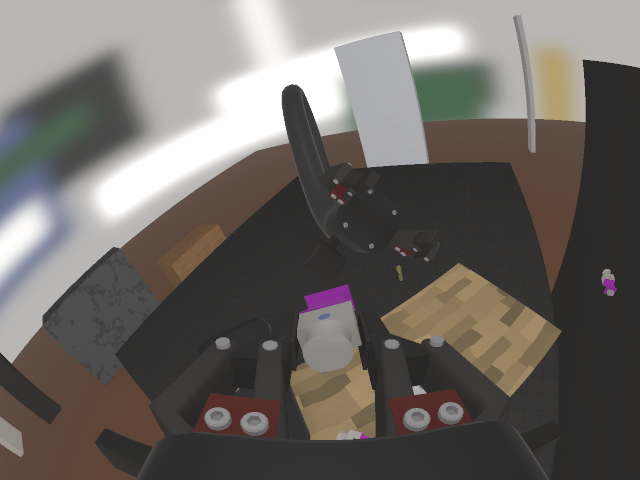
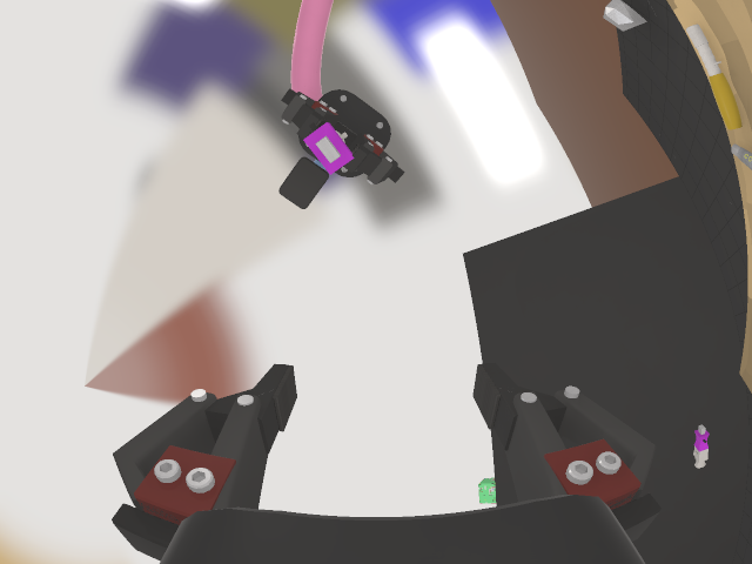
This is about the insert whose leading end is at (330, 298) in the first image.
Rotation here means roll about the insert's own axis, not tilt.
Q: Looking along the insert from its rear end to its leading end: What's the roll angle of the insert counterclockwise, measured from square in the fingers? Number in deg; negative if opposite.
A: 17

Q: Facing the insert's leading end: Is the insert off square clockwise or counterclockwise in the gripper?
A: clockwise
